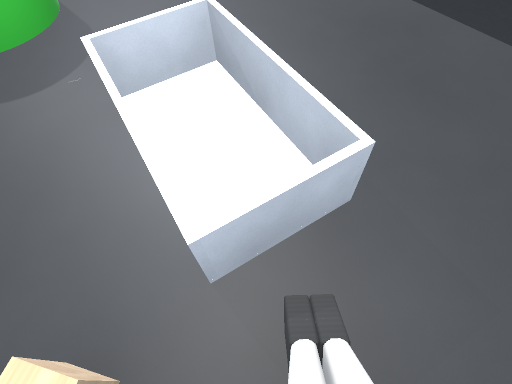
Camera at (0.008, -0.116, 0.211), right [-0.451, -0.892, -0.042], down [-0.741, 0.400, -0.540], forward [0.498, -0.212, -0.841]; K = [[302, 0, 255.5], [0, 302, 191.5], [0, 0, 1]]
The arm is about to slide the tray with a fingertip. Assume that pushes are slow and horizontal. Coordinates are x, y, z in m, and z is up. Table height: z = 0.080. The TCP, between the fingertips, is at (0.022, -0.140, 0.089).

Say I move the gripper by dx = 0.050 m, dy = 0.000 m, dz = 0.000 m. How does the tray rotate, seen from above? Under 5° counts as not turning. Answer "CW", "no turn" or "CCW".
no turn

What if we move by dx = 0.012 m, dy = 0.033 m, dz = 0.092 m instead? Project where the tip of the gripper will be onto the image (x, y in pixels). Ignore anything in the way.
(103, 199)

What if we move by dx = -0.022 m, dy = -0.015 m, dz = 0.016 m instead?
(394, 346)
